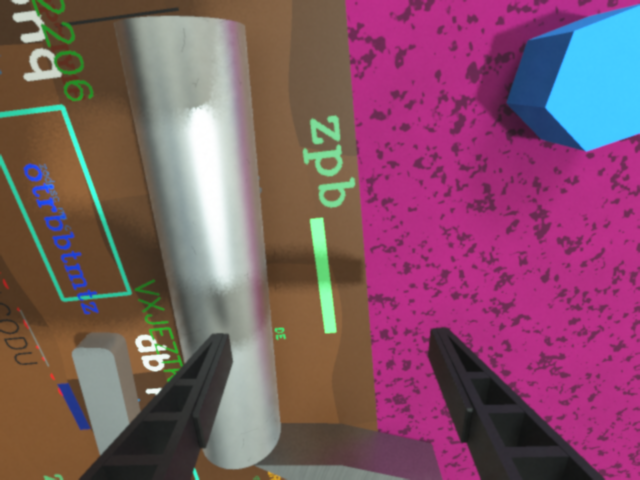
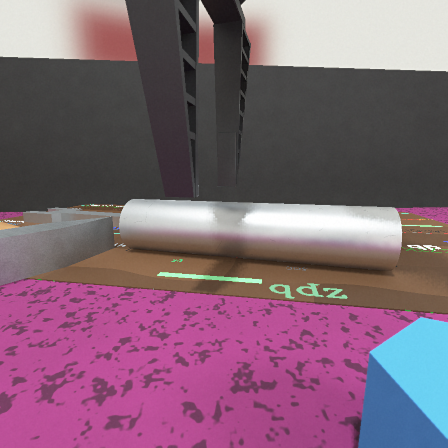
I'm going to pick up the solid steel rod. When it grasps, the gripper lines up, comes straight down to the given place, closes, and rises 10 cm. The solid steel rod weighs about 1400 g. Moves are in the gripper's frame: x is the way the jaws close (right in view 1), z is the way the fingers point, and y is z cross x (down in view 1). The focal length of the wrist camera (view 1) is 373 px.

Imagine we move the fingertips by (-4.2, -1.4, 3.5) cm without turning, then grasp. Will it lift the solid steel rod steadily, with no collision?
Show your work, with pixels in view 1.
Open fingertips: (141, 265) and (301, 261)
Their height above the table: 1.3 cm
Way in: clear.
The fingers overlap it by 2.4 cm from their tips.
Width at the pads: 3.6 cm
Once gripped, the pads press on it head-on.
Weight: about 1400 g
Center of mass: (218, 275), 0.3 cm horizontally from the middle of where it's gripped
The pads can hold that.
Answer: Yes

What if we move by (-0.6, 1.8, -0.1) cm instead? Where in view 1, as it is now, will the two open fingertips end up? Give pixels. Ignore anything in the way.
(220, 392) and (407, 387)

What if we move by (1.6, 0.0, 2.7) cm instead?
(287, 301) and (451, 297)

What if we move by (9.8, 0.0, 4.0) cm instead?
(484, 278) and (638, 274)
